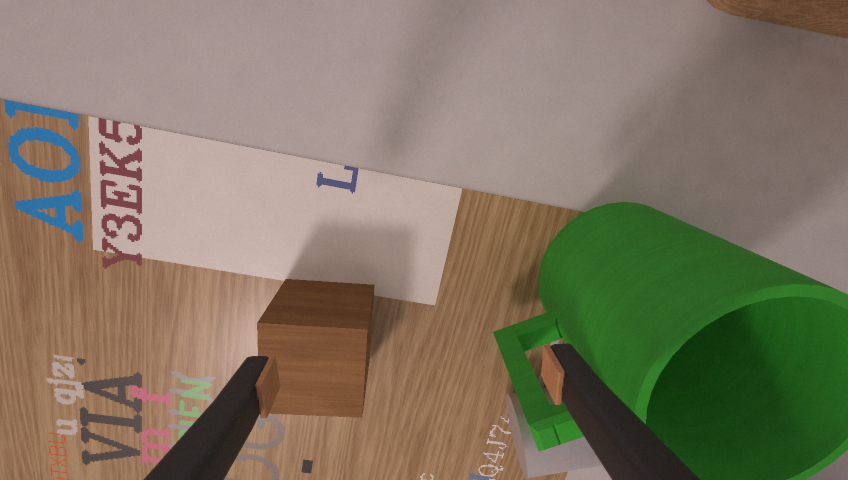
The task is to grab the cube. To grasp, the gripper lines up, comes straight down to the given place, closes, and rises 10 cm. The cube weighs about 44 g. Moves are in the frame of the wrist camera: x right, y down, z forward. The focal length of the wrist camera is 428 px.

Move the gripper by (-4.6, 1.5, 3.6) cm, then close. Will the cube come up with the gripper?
No.

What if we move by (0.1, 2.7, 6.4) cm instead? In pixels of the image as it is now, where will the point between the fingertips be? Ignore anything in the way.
(417, 382)

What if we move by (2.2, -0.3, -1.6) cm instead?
(492, 370)

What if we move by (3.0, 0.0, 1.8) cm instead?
(500, 350)

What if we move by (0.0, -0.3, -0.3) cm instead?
(411, 360)
